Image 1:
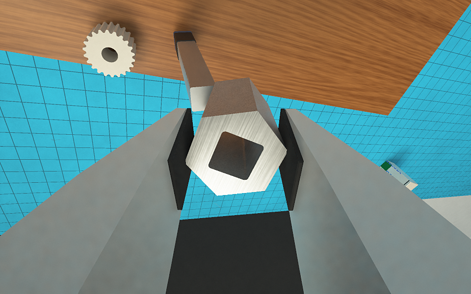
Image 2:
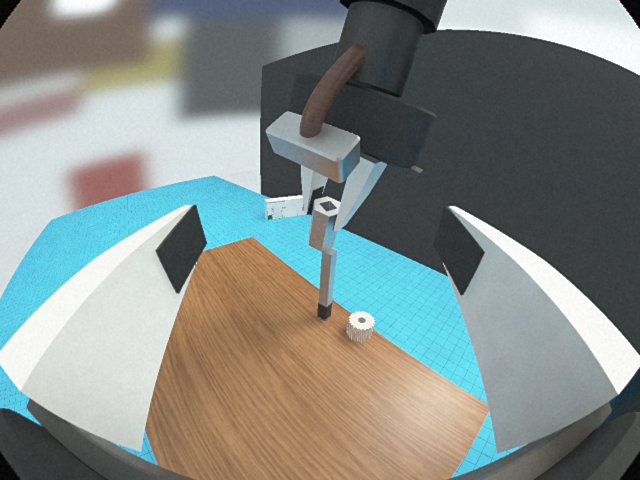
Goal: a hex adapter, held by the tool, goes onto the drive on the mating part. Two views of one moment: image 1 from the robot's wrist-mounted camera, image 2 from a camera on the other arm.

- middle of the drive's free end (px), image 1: (204, 98)
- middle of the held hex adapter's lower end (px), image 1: (235, 107)
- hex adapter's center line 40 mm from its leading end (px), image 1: (235, 143)
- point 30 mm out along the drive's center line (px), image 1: (217, 135)
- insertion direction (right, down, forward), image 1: [-0.26, -0.61, 0.74]
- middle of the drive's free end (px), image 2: (329, 250)
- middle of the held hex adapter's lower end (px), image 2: (320, 241)
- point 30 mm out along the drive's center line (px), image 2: (331, 225)
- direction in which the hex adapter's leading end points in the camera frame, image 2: [-0.15, 0.68, 0.71]
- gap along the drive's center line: 0.55 cm
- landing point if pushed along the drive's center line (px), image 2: (320, 245)
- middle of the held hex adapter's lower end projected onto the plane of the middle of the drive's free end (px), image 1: (232, 102)

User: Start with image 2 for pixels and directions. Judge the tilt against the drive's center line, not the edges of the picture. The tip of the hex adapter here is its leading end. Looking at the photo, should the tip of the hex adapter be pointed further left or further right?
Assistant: It should be pointed further right.

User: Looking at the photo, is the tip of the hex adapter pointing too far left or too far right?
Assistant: It's pointing too far left.

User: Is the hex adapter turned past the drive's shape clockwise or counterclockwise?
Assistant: clockwise

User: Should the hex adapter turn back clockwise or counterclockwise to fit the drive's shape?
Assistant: counterclockwise

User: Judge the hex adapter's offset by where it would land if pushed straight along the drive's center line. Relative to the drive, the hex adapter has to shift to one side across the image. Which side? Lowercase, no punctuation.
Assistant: right

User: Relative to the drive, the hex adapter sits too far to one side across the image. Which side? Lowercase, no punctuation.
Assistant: left

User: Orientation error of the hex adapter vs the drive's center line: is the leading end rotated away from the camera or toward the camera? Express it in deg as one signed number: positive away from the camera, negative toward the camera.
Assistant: 19

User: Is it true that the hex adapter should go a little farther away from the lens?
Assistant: No

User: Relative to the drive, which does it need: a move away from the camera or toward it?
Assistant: toward

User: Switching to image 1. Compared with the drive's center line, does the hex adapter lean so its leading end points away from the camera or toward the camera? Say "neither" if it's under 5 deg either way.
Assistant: away

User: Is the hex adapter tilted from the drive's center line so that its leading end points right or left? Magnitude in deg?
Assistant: right, 10 deg

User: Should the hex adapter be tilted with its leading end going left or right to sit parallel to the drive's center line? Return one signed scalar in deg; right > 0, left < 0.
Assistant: -10
